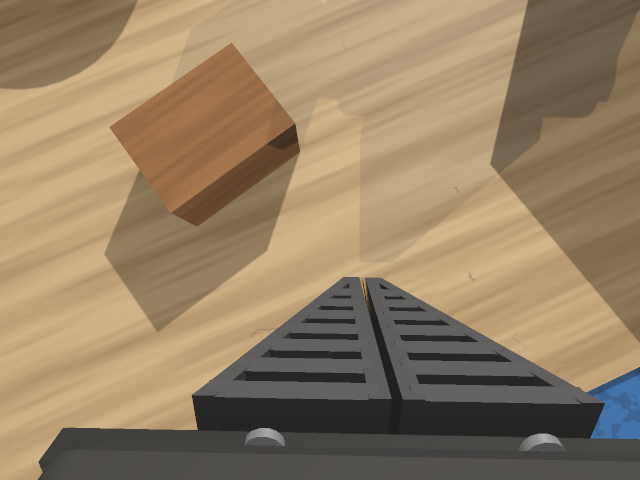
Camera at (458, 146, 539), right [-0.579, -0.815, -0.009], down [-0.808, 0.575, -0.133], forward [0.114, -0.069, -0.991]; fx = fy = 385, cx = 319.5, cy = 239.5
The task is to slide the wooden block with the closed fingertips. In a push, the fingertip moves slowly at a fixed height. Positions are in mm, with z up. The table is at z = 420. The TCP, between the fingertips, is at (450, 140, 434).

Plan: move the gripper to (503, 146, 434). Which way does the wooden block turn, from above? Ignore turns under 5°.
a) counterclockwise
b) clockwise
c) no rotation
c

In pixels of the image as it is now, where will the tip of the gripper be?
(230, 159)

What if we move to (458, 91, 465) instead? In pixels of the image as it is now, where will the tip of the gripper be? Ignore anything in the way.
(550, 128)
